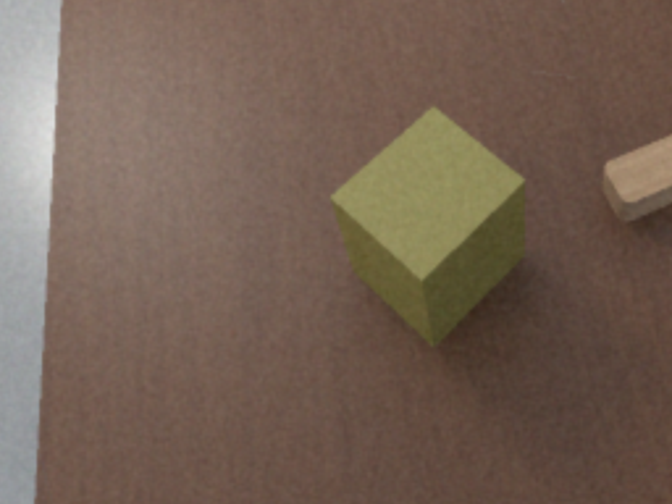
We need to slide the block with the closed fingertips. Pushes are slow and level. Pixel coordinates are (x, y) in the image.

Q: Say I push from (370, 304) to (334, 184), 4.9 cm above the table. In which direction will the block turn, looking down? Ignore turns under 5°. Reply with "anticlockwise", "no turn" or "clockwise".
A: clockwise
